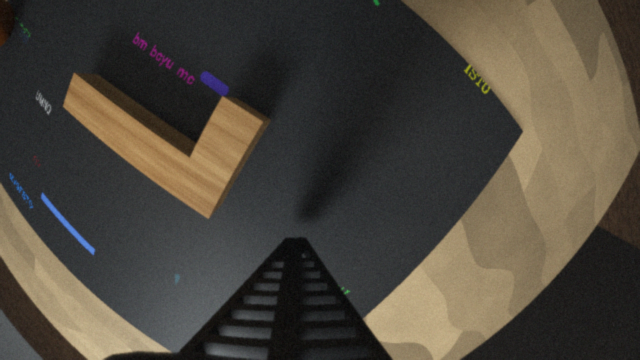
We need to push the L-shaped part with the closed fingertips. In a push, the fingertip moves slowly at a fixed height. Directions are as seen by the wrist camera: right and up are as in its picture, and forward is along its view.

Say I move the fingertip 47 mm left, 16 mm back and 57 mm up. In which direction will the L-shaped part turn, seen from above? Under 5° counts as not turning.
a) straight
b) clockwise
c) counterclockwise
c

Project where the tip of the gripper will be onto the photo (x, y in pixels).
(193, 124)
